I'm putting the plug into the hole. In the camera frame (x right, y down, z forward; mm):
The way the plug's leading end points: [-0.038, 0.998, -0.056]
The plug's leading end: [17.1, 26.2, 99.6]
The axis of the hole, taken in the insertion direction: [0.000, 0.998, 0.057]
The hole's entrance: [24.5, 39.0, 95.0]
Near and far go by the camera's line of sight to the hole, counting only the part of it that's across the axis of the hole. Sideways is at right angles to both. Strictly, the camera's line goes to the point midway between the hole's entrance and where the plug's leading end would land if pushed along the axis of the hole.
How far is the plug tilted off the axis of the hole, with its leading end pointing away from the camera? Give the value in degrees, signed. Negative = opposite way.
-7

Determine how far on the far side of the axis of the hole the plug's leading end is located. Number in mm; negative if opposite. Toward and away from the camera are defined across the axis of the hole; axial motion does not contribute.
3.5

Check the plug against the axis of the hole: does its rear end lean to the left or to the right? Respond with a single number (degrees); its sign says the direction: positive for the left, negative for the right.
-1

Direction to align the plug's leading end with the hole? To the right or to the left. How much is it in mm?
right, 8.4 mm
